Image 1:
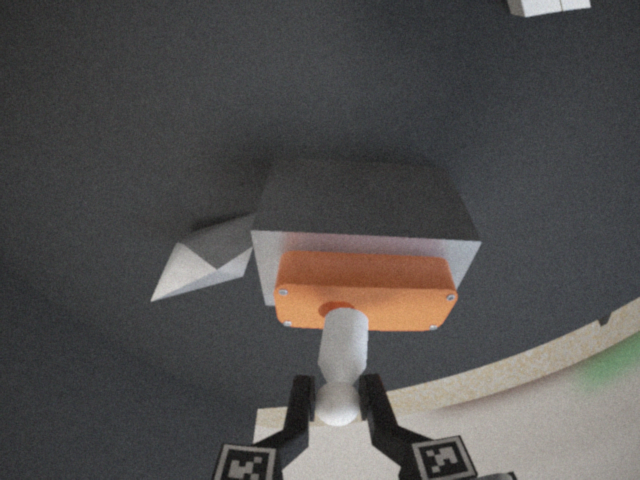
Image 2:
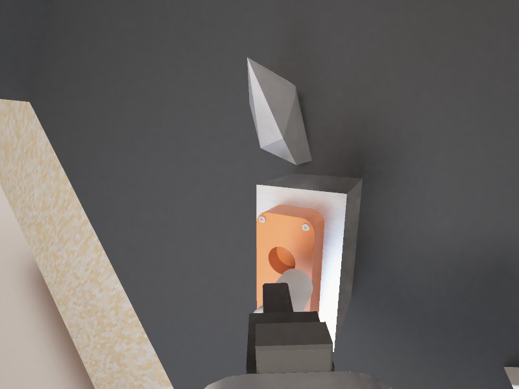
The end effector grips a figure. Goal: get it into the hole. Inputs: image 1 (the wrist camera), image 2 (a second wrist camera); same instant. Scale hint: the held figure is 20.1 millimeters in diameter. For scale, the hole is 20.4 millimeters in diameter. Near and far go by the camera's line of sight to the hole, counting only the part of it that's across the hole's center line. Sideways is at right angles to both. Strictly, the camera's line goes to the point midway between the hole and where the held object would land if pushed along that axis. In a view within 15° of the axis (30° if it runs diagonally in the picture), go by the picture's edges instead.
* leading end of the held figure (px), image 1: (346, 320)
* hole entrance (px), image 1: (336, 311)
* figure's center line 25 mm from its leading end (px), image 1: (341, 368)
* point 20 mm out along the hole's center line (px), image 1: (336, 344)
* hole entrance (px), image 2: (281, 260)
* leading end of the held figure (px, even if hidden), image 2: (296, 284)
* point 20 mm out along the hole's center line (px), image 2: (267, 274)
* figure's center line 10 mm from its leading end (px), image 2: (291, 292)
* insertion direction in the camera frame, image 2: [0.50, -0.19, 0.84]
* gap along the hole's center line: 15.8 mm
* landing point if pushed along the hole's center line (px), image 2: (305, 272)
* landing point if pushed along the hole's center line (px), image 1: (346, 293)
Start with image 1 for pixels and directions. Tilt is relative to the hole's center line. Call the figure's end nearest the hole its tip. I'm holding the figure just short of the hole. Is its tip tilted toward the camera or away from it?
Away from the camera.
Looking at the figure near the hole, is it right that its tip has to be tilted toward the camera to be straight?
Yes
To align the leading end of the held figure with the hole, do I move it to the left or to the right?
left
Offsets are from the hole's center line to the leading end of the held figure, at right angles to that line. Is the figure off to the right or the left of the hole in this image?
The right
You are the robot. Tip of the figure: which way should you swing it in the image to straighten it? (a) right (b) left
b
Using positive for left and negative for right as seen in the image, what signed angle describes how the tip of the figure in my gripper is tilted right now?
-5°
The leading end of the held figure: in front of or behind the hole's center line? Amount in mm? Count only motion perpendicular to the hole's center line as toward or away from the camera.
16.9 mm in front
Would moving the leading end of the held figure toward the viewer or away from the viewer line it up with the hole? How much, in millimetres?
16.9 mm away
